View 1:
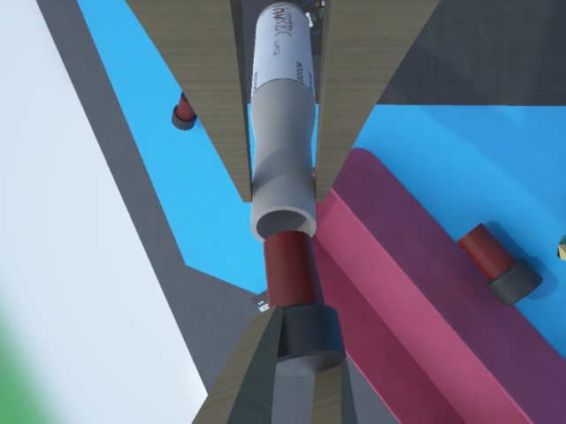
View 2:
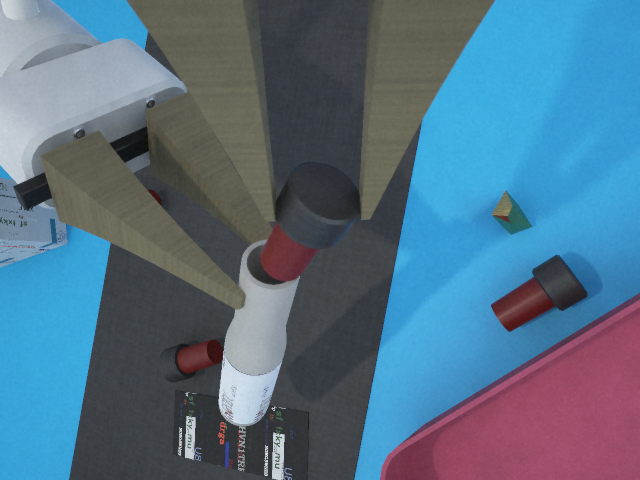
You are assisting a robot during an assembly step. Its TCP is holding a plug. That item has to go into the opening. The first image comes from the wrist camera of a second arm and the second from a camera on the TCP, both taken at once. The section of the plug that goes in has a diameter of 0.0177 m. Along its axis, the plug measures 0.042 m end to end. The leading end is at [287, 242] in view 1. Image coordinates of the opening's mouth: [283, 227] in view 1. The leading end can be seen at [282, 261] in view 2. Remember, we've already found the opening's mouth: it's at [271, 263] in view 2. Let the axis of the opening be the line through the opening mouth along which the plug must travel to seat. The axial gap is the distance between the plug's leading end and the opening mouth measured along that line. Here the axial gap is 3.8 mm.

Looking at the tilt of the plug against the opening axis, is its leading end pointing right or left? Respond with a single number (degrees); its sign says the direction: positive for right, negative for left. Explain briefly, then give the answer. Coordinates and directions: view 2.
Leading end at [282, 261]
30 mm back along its center line: [313, 212]
If it were straight, that would be at [294, 207]
The difference has a component of 19.3 px right
At about 3.1 px/mm, that's 19.3 / 3.1 = 6.2 mm
Its tail end leans asin(6.2 / 30) = 12° that way, so its leading end points left
Answer: -12

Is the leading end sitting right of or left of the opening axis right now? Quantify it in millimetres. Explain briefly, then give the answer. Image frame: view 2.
Leading end at [282, 261], opening at [271, 263]
Gap along the axis ≈ 3.8 mm
Pushed straight in, it lands at [280, 267]
Its miss has a component of 9.4 px right
Scale that way ≈ 2.7 px/mm
Offset = 9.4 / 2.7 = 3.5 mm
Answer: 3.5 mm right

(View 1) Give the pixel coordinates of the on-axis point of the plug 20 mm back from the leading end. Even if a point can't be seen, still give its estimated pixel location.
[295, 297]

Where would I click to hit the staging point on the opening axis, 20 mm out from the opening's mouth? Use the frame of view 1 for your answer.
[283, 277]

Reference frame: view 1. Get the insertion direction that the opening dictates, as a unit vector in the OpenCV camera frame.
[0.00, -0.75, 0.66]

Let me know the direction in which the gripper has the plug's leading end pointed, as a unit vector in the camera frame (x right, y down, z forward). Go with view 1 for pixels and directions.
[-0.13, -0.85, 0.52]

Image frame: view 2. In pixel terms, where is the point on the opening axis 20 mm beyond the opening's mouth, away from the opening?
[278, 230]

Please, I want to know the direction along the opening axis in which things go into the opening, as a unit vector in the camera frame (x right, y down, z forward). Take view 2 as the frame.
[-0.19, 0.61, 0.77]

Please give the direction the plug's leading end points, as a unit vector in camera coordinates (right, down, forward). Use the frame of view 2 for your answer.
[-0.39, 0.56, 0.73]

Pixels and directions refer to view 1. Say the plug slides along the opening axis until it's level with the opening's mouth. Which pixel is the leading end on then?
[287, 233]
